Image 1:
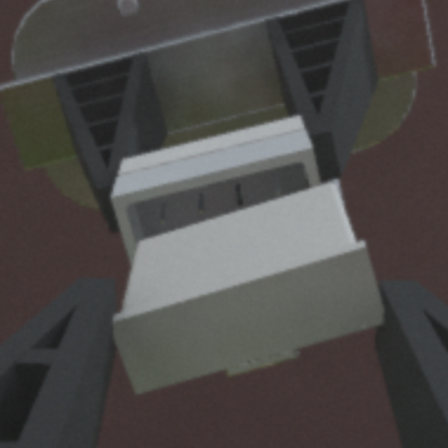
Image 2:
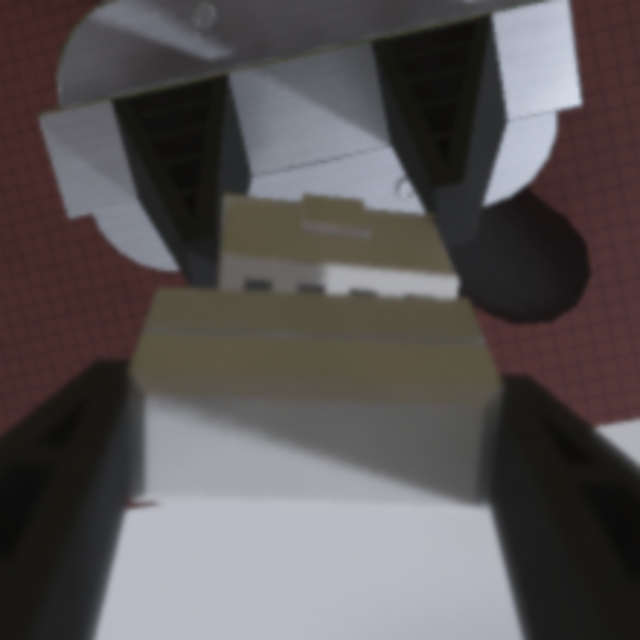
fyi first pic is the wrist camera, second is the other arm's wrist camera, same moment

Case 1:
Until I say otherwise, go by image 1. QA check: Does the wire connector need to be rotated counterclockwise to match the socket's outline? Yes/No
No
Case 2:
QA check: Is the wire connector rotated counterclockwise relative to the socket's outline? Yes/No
Yes
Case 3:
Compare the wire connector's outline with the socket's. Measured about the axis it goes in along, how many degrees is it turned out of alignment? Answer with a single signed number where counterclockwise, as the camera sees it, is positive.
+4 degrees
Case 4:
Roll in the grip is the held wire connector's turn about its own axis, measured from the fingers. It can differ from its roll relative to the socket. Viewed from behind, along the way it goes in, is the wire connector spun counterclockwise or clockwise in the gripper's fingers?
counterclockwise
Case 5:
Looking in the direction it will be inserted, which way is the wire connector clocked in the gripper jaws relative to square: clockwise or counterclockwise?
Counterclockwise
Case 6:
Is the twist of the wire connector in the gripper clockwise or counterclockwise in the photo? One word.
counterclockwise
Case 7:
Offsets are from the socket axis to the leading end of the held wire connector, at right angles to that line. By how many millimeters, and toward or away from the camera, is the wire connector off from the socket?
1.3 mm toward the camera.
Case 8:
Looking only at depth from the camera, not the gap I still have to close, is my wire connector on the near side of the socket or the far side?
It's on the near side.
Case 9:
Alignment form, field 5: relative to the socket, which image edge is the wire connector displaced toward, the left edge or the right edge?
Right edge
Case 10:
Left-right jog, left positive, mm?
2.9 mm
